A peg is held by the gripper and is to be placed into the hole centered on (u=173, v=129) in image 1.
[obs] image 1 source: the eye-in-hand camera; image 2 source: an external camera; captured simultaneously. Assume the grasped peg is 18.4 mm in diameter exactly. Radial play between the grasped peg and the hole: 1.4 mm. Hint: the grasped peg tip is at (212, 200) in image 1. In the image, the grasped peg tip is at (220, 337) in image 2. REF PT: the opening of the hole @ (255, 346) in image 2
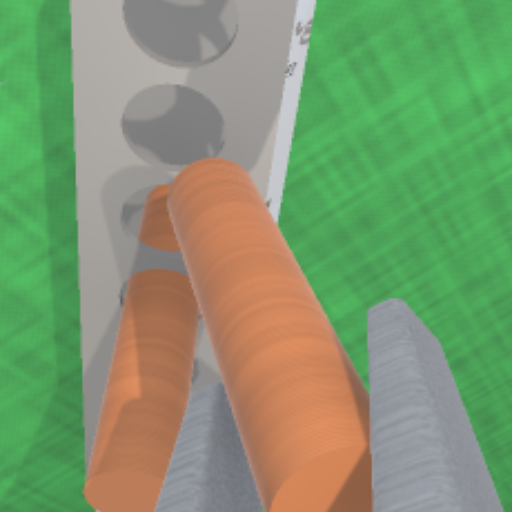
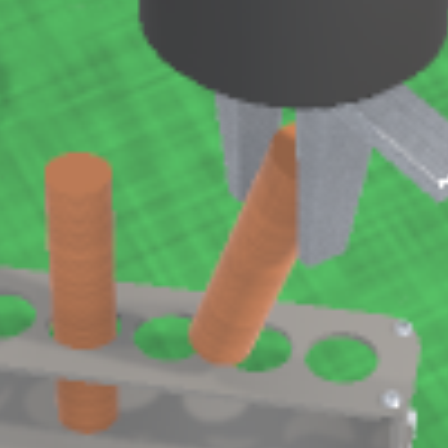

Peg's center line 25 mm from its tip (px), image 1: (236, 256)
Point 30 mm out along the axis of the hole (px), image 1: (155, 223)
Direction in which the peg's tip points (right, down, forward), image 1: [-0.26, -0.51, 0.82]
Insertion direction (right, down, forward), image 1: [0.00, -0.71, 0.70]
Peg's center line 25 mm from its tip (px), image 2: (242, 291)
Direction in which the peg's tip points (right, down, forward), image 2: [-0.28, 0.49, 0.82]
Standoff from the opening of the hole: 10.6 mm
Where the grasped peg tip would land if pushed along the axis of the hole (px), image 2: (220, 364)
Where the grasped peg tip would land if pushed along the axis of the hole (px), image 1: (216, 169)
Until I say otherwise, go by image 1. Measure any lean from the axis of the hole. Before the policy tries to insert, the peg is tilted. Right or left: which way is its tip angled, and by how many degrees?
Left, 12 degrees
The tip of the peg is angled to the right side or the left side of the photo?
It is angled to the left side.
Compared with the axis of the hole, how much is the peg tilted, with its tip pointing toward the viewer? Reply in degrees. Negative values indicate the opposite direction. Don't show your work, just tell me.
-17
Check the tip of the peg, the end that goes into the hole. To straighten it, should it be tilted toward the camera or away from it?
Toward the camera
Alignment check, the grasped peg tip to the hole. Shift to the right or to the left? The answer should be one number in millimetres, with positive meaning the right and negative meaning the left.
-10.0
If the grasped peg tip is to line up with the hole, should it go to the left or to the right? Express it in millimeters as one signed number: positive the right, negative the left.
-10.0
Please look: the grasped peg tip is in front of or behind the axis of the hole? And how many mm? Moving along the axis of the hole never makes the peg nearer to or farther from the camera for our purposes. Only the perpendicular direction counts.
8.0 mm behind
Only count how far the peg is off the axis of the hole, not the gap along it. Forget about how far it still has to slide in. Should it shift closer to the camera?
Yes
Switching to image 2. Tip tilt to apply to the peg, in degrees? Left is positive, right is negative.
-13°
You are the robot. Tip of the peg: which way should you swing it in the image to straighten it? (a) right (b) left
a
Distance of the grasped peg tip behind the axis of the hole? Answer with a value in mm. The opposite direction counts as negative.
-8.0
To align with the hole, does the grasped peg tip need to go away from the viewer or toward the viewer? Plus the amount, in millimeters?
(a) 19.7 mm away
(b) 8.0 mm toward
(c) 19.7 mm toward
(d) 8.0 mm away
d
